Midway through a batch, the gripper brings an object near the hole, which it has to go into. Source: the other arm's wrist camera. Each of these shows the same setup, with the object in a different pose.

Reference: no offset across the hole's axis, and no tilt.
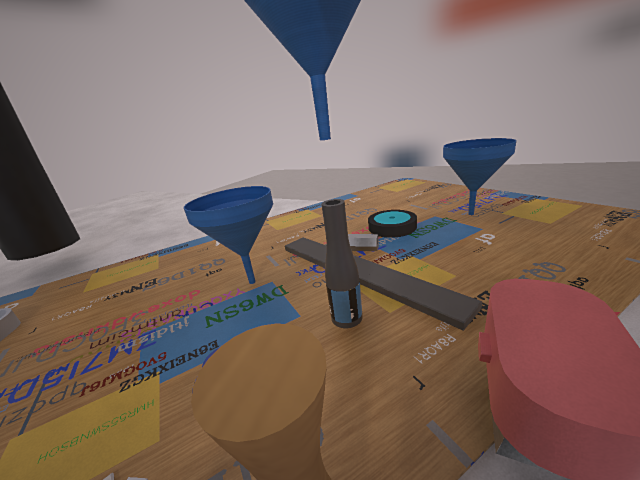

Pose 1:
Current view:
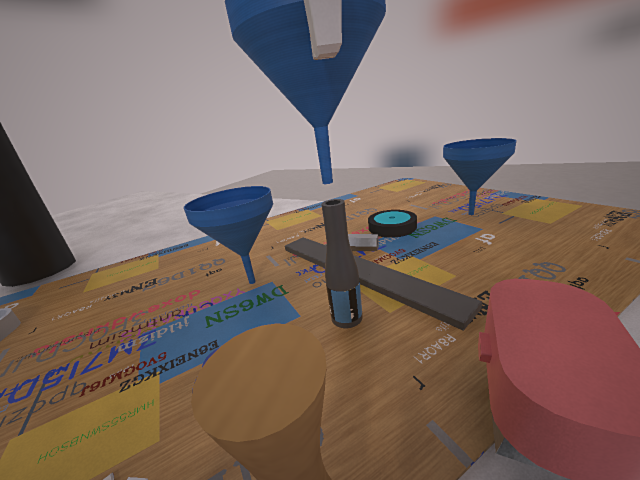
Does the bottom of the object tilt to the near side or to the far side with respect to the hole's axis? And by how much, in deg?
0.0°
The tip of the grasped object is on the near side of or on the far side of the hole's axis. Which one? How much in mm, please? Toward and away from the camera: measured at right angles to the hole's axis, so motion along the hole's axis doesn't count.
0.5 mm to the near side
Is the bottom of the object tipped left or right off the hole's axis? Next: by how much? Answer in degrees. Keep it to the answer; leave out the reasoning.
0.0°
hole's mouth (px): (332, 202)
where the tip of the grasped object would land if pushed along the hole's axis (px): (330, 203)
